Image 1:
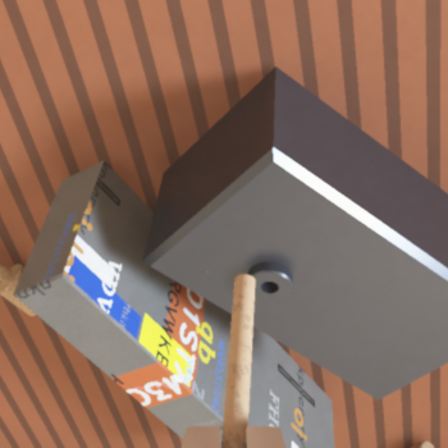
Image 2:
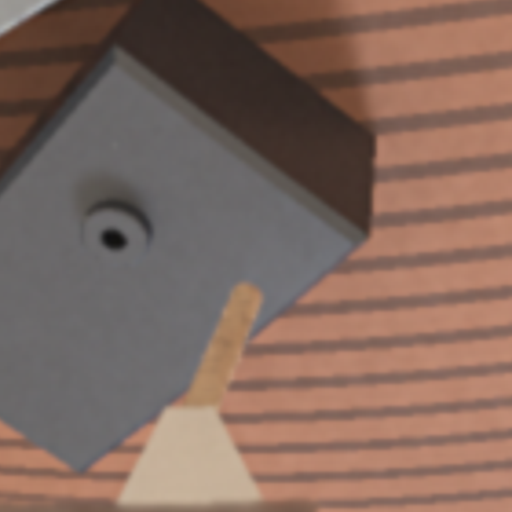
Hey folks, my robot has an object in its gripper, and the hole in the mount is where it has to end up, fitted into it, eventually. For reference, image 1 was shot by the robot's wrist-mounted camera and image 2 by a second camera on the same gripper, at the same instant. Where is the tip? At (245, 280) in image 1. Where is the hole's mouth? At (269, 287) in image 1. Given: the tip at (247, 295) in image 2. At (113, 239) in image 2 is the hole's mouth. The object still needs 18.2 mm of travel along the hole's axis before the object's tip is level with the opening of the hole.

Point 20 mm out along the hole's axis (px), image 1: (267, 361)
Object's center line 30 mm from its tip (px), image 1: (234, 435)
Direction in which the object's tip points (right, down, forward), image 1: [0.08, -0.61, 0.79]
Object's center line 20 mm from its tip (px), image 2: (208, 387)
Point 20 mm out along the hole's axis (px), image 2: (79, 314)
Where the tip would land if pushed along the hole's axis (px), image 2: (264, 224)
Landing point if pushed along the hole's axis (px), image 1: (249, 215)

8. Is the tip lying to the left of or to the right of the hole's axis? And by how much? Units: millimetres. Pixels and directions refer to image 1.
Left, 5.7 mm

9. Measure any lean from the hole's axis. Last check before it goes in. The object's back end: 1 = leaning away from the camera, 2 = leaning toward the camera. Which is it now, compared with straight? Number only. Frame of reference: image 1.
1

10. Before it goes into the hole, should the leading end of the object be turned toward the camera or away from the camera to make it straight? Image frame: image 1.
away

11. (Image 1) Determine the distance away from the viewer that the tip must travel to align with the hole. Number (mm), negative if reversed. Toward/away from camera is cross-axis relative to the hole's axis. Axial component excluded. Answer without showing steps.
+24.6

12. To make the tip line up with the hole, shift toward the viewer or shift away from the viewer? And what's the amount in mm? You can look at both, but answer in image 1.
Away, 24.6 mm

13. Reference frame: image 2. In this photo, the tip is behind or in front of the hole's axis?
In front

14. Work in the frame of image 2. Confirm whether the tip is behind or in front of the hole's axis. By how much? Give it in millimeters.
In front, 12.4 mm

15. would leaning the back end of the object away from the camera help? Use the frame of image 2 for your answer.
no
